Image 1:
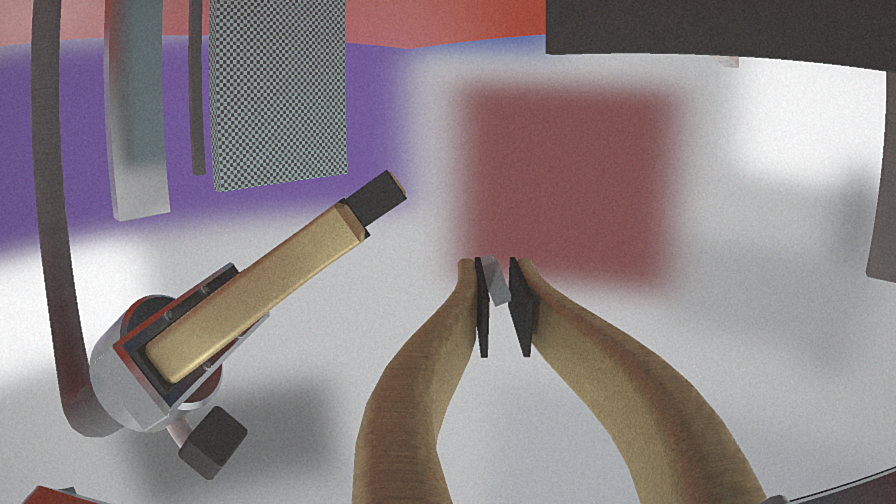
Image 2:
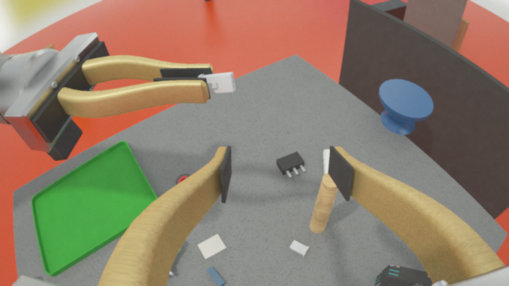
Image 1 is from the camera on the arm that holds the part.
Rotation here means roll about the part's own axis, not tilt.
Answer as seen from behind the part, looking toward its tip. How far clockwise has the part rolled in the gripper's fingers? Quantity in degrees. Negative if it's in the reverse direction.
-23
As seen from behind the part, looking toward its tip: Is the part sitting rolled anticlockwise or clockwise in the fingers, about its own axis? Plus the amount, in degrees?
anticlockwise, 23 deg
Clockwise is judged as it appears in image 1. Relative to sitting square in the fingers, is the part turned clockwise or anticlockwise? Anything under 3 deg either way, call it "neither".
anticlockwise
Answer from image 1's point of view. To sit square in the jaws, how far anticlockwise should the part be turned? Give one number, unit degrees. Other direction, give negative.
-23
